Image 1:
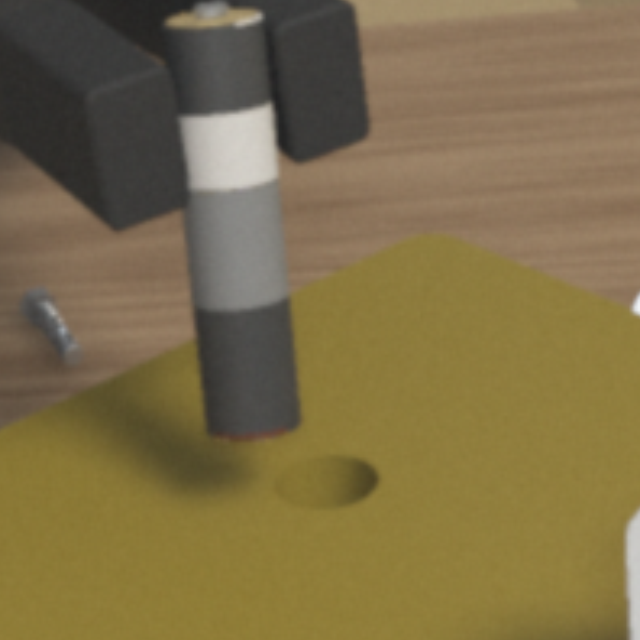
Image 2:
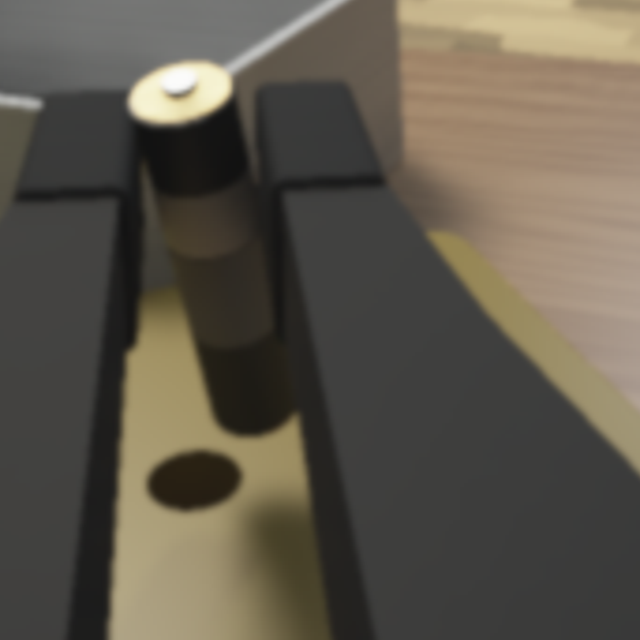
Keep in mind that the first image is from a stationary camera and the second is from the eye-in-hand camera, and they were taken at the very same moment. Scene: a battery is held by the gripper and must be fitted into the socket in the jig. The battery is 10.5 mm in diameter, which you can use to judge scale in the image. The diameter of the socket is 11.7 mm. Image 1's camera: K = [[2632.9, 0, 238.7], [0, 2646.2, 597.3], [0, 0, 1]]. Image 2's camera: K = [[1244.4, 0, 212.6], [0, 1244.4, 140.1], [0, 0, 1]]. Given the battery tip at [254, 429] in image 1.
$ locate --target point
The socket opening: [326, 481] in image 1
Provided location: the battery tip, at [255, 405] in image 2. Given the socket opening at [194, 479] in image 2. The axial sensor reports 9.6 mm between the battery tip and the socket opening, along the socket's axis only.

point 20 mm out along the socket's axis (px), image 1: [312, 321]
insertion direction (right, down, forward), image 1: [0.09, 0.83, 0.55]
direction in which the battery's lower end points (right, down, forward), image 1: [0.10, 0.93, 0.34]
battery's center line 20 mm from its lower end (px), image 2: [225, 277]
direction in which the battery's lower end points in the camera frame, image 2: [0.18, 0.81, 0.56]
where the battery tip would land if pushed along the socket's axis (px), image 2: [262, 473]
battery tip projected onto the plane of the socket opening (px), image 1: [261, 504]

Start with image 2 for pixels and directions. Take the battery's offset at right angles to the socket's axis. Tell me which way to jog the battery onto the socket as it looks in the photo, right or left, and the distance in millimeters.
Left, 8.2 millimeters

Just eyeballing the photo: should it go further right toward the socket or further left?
It should go further left.

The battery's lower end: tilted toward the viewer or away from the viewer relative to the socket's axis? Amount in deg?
12° away

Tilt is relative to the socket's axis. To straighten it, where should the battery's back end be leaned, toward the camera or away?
It should be leaned away from the camera.

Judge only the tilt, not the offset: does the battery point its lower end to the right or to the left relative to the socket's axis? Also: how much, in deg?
6° right

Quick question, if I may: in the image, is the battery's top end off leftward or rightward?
It is off 6° leftward.
